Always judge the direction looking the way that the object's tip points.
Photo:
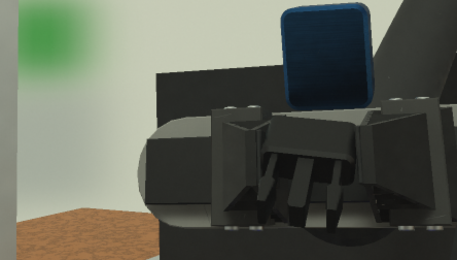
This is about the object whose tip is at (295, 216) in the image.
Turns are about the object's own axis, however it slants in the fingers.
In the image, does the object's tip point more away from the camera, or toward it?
toward

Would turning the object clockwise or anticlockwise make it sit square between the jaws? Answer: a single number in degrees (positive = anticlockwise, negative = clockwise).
-8
